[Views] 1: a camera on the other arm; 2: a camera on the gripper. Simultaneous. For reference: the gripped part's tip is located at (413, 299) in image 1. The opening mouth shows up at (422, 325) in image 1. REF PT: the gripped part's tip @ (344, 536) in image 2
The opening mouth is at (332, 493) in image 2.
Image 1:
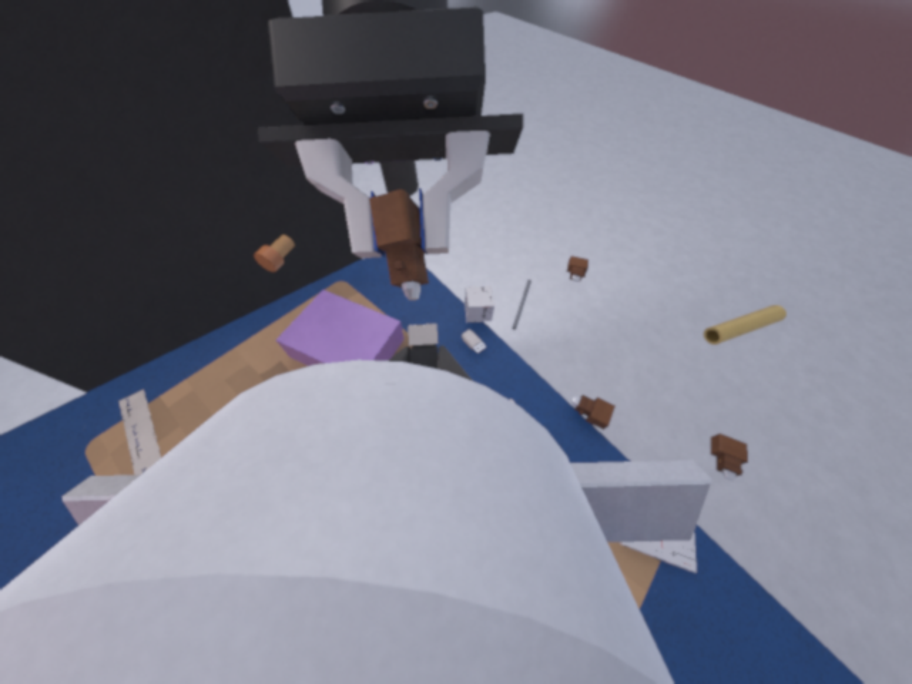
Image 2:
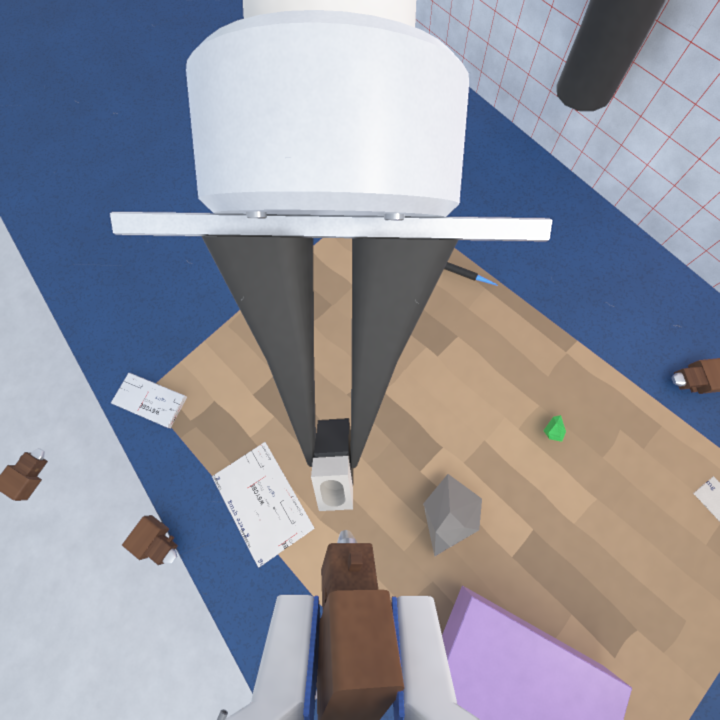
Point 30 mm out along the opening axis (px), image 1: (418, 254)
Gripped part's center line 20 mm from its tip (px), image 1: (405, 254)
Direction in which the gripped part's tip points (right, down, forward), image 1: [0.16, 0.99, 0.03]
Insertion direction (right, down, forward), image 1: [0.06, 1.00, 0.07]
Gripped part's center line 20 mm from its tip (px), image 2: (350, 605)
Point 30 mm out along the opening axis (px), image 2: (327, 588)
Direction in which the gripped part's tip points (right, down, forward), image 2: [-0.11, -0.60, 0.79]
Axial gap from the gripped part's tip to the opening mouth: 1.2 cm
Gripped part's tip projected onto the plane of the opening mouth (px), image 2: (345, 503)
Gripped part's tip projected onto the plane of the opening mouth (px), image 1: (415, 325)
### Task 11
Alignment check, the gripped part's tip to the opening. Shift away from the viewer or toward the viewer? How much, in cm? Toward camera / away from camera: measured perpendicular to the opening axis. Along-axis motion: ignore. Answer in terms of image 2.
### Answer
Toward, 0.5 cm
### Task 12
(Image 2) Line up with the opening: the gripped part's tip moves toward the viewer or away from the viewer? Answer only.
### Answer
Toward
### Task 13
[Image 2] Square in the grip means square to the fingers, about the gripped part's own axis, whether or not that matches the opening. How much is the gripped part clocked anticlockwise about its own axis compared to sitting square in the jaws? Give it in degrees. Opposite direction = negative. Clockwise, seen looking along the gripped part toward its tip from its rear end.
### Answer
-11
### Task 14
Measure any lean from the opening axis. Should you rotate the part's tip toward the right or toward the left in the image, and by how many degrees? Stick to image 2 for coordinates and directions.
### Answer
Toward the right, 6°
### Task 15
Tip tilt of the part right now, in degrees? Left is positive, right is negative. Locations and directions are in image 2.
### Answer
+6°
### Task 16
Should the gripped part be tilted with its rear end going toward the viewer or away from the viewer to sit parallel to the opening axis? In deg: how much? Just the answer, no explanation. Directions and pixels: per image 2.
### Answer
Toward, 2°
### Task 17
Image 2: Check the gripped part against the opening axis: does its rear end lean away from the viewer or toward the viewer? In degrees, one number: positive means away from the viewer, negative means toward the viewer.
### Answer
2
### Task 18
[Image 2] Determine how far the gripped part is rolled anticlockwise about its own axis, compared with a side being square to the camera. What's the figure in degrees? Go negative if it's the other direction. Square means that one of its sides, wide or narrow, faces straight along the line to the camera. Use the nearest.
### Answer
-13
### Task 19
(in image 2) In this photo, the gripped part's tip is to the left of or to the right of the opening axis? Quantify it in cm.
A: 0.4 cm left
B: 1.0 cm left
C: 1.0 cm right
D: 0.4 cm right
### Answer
D
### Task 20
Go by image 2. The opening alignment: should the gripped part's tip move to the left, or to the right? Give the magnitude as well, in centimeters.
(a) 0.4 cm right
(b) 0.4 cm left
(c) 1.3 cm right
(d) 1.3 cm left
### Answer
b
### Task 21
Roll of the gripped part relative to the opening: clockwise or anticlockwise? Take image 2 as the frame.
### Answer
Clockwise
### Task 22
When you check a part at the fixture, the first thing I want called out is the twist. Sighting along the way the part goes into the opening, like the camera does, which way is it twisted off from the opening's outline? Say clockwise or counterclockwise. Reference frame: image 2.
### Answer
clockwise
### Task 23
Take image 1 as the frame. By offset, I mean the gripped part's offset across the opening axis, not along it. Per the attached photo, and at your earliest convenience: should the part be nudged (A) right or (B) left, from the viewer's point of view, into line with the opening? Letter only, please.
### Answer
A
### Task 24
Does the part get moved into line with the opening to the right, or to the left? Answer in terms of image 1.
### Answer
right
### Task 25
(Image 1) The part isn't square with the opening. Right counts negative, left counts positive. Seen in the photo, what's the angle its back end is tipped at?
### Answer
6°
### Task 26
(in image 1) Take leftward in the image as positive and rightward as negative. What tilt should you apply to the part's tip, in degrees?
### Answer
6°
